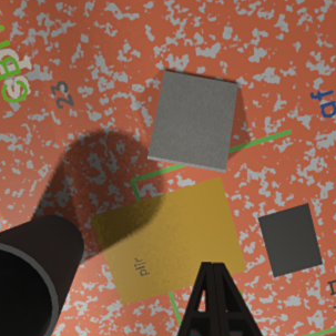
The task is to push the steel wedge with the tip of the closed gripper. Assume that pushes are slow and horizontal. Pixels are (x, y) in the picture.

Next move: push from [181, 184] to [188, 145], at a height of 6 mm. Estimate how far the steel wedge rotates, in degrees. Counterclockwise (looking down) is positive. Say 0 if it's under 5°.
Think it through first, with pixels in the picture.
In the picture, it goes mostly up.
The center of mass is at [191, 132].
The push's line passes through the center of mass.
Pushing up, through the center of mass, slides it with almost no turn.
Answer: 0
